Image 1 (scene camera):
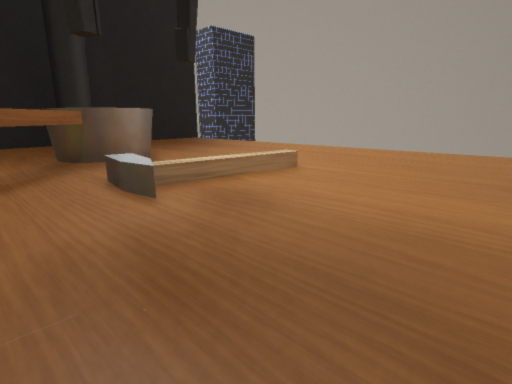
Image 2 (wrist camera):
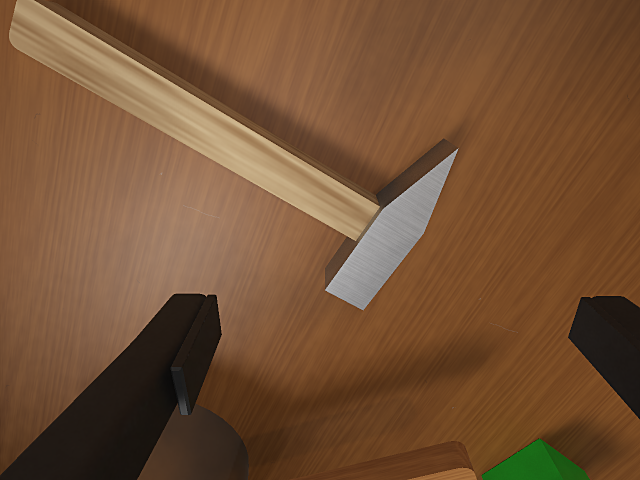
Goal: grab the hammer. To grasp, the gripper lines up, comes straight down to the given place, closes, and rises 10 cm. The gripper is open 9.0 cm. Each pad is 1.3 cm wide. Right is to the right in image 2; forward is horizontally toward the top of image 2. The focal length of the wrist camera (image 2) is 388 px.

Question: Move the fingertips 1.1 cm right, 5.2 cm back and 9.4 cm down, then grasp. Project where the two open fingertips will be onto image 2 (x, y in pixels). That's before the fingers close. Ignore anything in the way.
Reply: (294, 290) and (463, 291)

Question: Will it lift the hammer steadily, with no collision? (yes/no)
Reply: no

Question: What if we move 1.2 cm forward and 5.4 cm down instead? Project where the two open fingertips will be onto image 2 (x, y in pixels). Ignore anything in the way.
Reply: (252, 202) and (496, 203)
